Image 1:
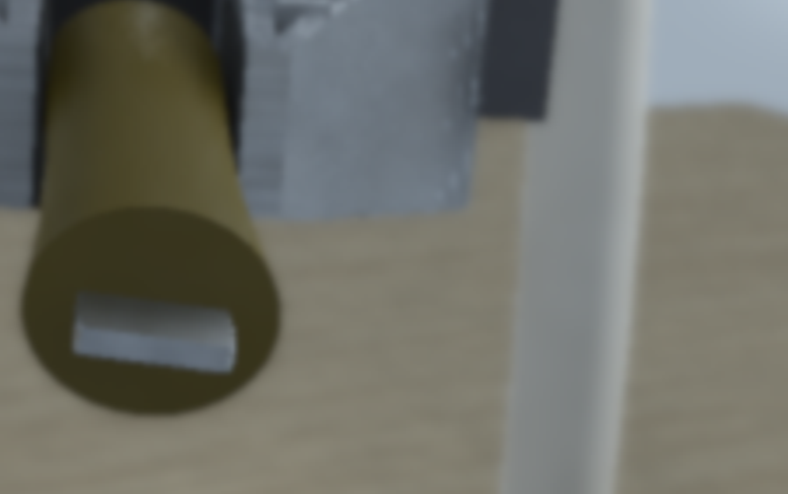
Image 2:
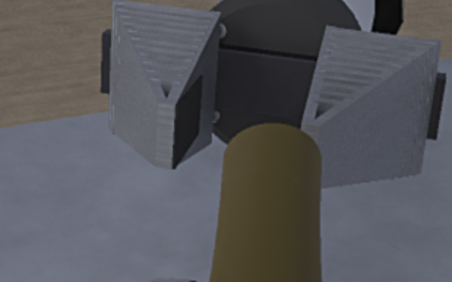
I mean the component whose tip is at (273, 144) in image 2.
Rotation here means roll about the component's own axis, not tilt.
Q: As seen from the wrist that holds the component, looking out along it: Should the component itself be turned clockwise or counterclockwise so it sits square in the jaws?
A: Clockwise
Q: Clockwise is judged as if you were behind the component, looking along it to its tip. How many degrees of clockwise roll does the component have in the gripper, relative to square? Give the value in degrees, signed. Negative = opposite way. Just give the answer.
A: -6
